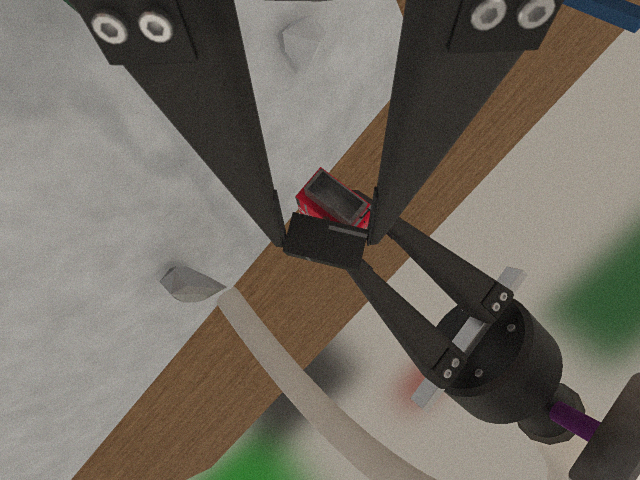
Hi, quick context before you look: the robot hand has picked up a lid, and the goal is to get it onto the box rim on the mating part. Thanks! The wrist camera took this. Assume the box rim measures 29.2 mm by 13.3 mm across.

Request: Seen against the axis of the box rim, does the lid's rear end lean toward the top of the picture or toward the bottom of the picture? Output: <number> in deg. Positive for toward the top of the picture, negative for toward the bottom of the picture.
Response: -2.3
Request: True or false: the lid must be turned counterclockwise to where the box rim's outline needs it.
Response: False
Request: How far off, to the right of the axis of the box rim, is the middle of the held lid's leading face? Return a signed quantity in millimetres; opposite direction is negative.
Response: -4.6
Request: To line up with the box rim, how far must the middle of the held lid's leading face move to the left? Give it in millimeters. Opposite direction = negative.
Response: -4.6
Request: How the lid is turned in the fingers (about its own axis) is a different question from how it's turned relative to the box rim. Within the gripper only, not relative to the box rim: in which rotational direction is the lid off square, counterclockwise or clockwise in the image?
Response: Clockwise
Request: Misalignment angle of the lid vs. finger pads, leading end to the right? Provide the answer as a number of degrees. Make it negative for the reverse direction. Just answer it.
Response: 1.1
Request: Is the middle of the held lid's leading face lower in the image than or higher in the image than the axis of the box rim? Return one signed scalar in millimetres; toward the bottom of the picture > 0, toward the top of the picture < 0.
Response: 25.0
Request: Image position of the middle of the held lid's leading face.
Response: (326, 245)
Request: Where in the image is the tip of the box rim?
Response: (335, 195)
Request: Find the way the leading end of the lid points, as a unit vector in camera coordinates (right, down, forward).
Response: [0.04, 0.15, 0.99]
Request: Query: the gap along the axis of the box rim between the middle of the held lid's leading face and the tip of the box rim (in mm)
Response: 1.8 mm
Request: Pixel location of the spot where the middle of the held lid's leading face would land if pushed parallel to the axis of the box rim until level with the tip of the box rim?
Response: (326, 246)
